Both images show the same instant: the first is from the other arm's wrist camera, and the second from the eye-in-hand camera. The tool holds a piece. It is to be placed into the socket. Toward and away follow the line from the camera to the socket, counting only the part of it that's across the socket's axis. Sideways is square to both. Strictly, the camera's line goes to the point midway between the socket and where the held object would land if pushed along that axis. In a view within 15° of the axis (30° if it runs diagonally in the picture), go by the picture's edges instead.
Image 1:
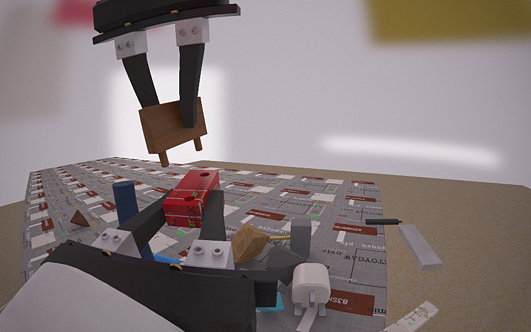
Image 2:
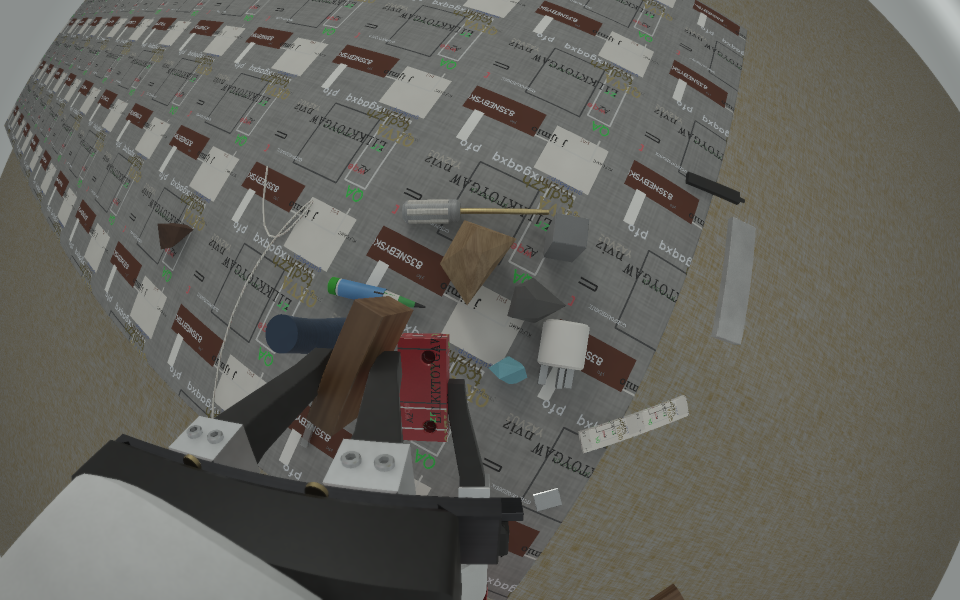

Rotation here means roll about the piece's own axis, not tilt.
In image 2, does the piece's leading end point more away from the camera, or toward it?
Away

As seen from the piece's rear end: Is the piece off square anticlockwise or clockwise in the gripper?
Clockwise
